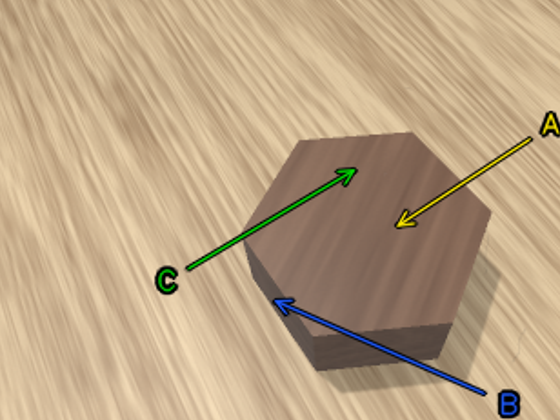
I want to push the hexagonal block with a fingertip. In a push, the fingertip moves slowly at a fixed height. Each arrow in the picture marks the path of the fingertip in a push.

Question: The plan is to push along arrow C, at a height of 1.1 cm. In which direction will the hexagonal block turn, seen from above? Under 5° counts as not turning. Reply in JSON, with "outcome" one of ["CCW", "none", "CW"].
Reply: {"outcome": "CW"}
